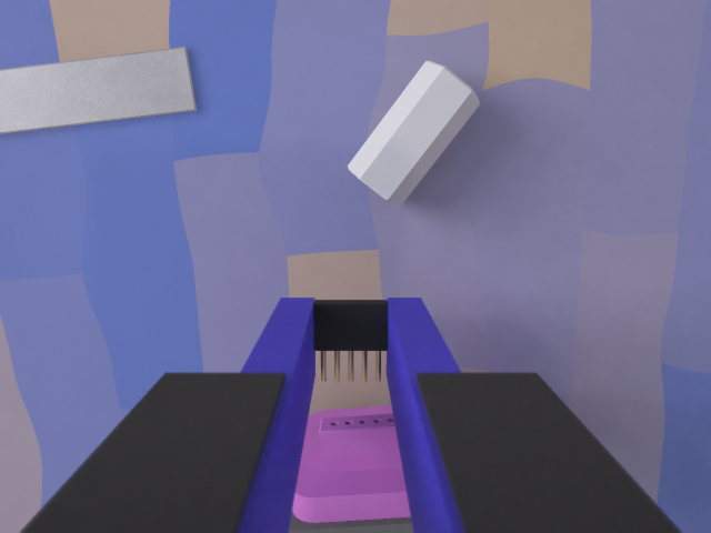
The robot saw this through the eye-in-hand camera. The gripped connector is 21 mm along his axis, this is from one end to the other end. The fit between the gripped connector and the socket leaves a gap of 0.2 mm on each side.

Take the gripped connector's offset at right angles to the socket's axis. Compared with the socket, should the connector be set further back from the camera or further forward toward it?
Further forward
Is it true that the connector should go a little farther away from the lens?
No
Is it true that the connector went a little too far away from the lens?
Yes
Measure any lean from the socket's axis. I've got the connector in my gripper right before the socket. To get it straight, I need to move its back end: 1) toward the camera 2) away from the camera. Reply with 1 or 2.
1
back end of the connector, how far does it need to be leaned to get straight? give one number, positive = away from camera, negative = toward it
-2°
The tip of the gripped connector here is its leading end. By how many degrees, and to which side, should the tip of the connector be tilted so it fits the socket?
5° to the right
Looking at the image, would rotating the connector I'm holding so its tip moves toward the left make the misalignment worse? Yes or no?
Yes
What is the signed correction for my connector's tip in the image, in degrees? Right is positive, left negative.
5°
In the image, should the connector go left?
No
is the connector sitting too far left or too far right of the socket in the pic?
too far left
